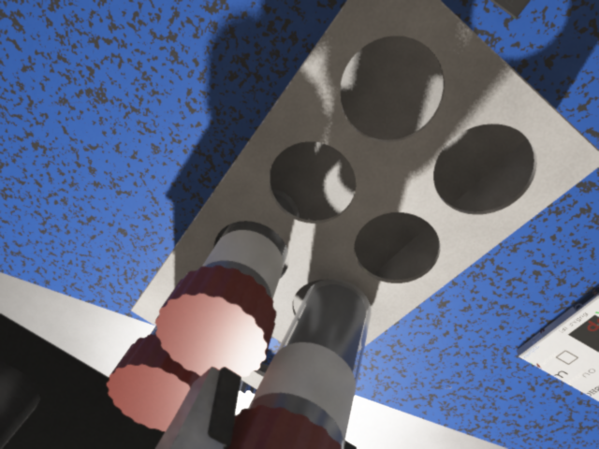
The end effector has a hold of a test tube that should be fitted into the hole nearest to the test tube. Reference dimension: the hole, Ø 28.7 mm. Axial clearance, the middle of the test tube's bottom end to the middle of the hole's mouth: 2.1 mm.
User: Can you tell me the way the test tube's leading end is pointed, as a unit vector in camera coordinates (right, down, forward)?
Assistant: [0.28, -0.36, 0.89]

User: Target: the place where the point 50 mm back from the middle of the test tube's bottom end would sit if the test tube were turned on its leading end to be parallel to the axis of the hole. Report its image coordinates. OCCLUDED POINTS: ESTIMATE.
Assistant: (323,431)

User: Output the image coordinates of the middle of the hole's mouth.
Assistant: (328,309)

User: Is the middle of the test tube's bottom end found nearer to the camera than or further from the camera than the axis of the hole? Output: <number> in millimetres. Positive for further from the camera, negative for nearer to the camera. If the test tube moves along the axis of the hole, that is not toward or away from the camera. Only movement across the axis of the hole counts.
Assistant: -3.6

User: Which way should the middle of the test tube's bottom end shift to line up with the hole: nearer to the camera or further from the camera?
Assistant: further

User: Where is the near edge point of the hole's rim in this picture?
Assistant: (332,279)

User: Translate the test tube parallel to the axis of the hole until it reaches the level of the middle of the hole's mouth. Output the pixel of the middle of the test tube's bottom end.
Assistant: (337,303)

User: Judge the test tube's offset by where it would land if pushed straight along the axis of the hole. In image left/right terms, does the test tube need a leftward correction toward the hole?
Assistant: Yes

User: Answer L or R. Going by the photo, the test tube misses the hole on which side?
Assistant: R

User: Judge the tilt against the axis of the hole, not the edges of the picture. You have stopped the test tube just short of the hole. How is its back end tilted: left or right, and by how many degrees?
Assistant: Left, 8°

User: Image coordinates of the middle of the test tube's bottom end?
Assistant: (337,307)

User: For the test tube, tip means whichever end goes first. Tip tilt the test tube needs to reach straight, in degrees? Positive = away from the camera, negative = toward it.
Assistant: -6°

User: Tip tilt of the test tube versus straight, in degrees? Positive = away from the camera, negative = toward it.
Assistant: +6°

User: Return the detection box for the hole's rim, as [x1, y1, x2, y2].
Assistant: [292, 279, 366, 337]

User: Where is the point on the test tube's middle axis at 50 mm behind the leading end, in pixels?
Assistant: (300,412)
